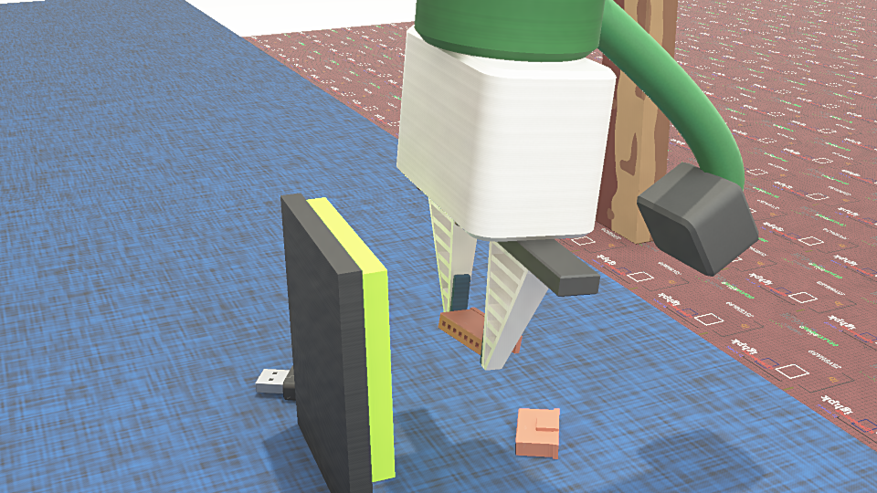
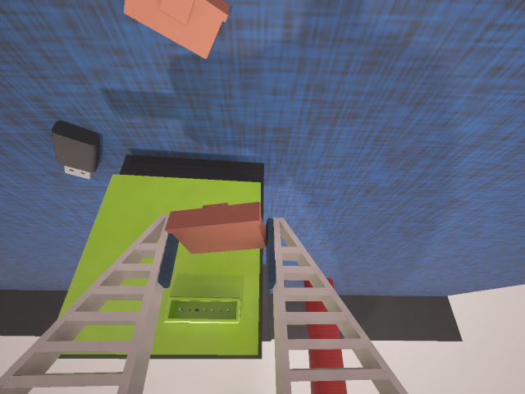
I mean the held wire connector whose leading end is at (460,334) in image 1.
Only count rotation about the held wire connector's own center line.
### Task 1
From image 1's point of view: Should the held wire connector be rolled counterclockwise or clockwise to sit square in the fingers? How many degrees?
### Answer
clockwise, 1.6 degrees
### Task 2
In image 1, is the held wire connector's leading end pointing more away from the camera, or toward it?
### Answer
toward
